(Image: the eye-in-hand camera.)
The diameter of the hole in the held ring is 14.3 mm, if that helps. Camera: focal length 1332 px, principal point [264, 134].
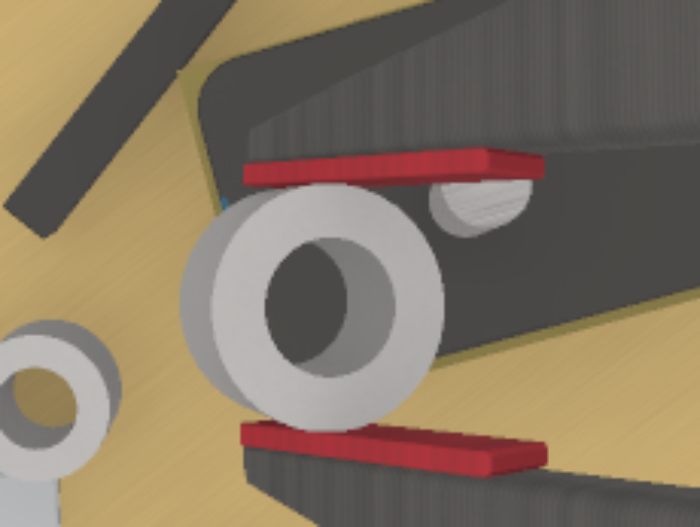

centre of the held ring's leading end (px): [288, 301]
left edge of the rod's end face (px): [441, 182]
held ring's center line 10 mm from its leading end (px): [317, 305]
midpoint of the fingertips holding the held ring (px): [272, 302]
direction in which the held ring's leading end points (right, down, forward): [-0.29, 0.08, 0.95]
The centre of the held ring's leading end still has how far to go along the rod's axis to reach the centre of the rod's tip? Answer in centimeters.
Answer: Hard to tell when looking along the axis: probably 0.60 to 2.30 cm. A side view would settle it.
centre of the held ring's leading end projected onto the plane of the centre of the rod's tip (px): [293, 299]
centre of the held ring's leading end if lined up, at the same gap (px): [493, 176]
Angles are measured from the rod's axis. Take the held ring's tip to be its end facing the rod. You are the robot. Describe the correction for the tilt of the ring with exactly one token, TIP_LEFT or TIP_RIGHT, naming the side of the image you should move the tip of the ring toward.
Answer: TIP_RIGHT
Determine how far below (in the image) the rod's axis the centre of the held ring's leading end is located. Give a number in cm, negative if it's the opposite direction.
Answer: 1.40
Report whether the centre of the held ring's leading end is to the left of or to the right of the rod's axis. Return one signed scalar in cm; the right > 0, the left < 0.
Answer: -2.32
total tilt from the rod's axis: 22°
